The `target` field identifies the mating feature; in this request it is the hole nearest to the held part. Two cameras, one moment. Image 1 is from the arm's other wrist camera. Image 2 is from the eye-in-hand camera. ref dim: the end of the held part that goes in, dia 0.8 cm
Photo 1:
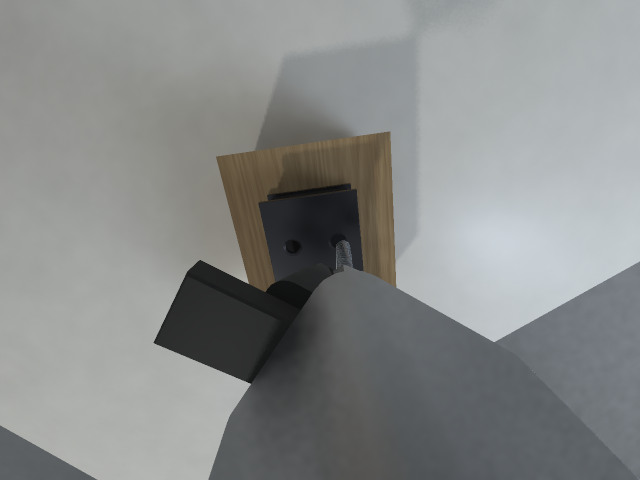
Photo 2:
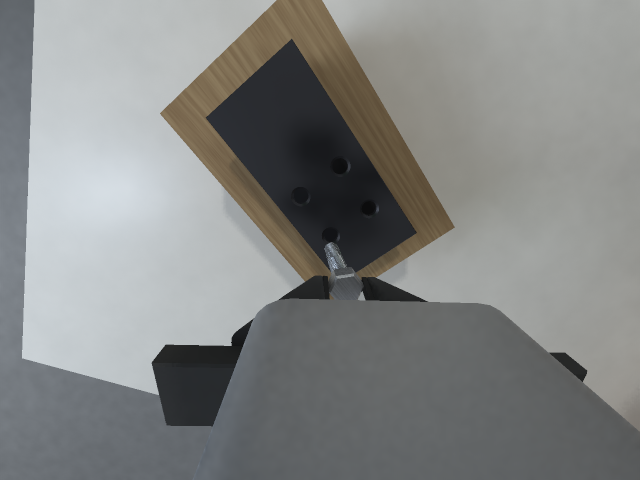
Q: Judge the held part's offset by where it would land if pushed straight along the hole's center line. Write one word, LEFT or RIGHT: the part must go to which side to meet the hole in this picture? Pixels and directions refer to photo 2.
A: RIGHT

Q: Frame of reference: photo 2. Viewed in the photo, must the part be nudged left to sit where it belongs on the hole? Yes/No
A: No

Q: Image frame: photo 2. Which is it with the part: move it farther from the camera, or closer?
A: Move it closer to the camera, 3 mm.

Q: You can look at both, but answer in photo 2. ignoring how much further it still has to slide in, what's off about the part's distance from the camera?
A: it's too far

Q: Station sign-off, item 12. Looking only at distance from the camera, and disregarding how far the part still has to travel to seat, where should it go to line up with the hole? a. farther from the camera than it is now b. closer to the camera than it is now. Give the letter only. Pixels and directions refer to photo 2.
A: b

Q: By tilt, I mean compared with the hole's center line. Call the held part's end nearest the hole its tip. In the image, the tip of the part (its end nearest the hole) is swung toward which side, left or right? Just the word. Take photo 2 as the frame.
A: left

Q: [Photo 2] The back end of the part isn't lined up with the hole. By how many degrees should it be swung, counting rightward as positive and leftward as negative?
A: -4°
